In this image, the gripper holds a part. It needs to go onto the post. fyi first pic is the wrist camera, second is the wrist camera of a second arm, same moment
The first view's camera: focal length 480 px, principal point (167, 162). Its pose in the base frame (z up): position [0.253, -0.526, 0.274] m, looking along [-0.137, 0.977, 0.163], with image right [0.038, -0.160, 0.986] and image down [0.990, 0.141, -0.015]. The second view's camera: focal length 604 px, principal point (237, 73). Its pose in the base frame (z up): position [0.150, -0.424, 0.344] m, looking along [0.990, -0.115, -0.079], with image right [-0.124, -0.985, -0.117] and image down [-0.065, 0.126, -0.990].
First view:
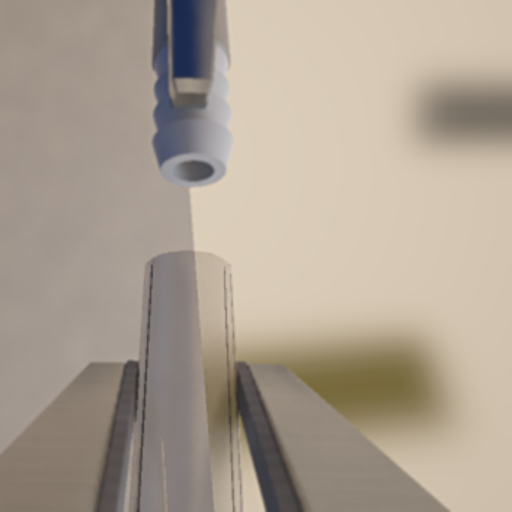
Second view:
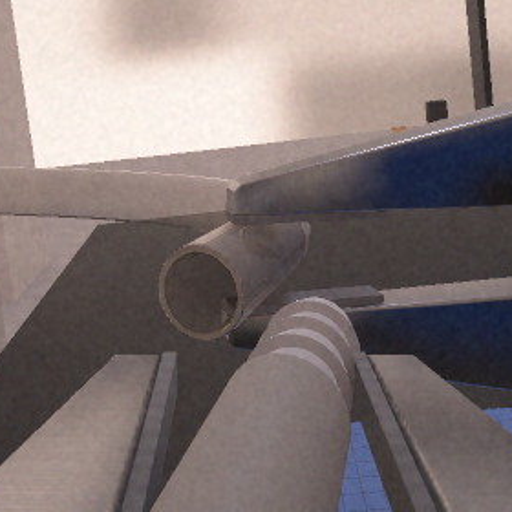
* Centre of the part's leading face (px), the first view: (187, 269)
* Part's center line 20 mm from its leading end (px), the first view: (187, 370)
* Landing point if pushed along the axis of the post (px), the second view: (181, 311)
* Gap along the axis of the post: 9.5 mm
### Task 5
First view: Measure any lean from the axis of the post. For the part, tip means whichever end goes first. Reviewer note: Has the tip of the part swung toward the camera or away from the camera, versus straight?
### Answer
The tip has swung 5° away from the camera.
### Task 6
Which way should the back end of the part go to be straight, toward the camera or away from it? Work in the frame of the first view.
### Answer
Away from the camera, by 5°.
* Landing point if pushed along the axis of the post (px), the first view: (187, 227)
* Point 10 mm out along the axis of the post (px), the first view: (194, 223)
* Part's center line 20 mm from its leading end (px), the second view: (238, 264)
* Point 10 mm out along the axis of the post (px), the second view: (326, 310)
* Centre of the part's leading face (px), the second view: (199, 292)
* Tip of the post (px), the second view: (317, 333)
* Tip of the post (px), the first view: (193, 171)
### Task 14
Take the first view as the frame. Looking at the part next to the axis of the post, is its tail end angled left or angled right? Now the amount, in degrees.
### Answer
1° left
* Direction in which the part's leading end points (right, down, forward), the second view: [-0.36, -0.03, -0.93]
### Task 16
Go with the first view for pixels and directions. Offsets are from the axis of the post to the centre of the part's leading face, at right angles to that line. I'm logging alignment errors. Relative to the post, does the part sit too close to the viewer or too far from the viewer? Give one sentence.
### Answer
It sits too far from the viewer.
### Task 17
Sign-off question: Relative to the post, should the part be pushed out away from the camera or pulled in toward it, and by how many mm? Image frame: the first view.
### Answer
In toward the camera, 24.0 mm
